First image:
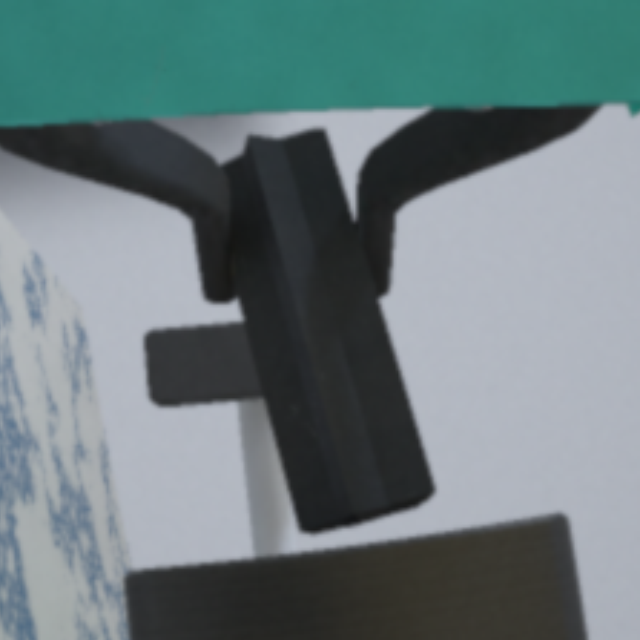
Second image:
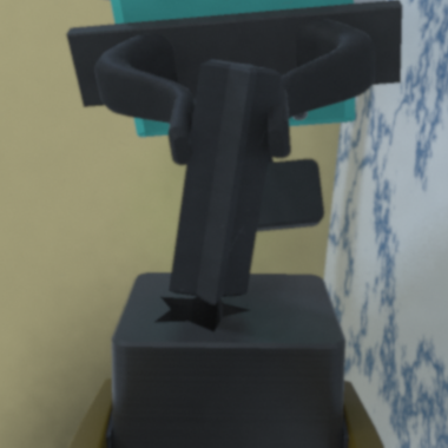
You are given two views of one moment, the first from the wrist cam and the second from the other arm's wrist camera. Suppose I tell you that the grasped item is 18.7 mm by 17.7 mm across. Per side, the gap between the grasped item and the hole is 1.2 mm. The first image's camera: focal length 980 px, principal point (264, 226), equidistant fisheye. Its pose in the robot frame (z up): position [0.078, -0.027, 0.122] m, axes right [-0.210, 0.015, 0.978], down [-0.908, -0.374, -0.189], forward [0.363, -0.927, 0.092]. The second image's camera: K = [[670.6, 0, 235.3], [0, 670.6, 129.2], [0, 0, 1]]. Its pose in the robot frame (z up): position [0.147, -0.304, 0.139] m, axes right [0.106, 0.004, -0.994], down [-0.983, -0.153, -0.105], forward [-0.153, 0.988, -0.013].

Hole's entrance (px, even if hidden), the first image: (386, 548)
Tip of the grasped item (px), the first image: (374, 518)
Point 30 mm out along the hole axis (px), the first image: (354, 330)
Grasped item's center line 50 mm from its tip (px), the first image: (276, 174)
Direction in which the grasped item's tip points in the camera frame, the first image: [0.25, 0.90, -0.35]
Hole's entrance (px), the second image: (199, 309)
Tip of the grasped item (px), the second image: (205, 290)
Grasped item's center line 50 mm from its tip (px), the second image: (236, 79)
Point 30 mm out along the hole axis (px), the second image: (200, 183)
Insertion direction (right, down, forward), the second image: [-0.01, 0.99, 0.15]
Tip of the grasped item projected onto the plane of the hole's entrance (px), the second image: (205, 306)
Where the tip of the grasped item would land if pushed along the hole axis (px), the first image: (378, 549)
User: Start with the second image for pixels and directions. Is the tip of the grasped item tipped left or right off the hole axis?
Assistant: Left
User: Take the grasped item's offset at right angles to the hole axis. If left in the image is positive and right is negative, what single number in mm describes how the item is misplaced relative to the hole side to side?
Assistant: -1 mm
